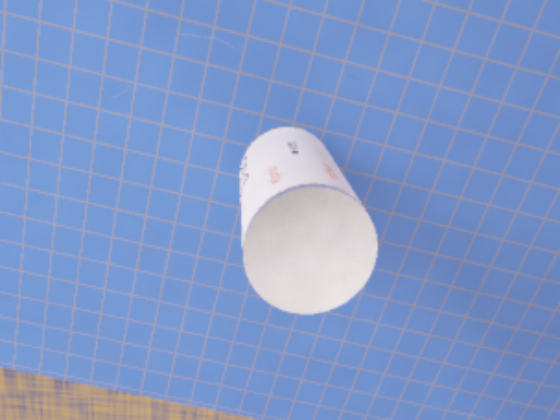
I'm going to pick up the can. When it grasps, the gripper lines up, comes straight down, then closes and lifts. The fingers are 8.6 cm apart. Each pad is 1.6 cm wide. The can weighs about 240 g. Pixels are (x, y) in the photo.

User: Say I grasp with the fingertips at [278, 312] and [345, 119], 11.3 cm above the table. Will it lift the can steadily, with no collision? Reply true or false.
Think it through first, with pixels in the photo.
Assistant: Way in: clear.
The fingers overlap it by 2.1 cm from their tips.
Width at the pads: 5.3 cm
Once gripped, the pads press on it head-on.
Weight: about 240 g
Center of mass: [295, 205], 0.1 cm horizontally from the middle of where it's gripped
The pads can hold that.
Answer: true
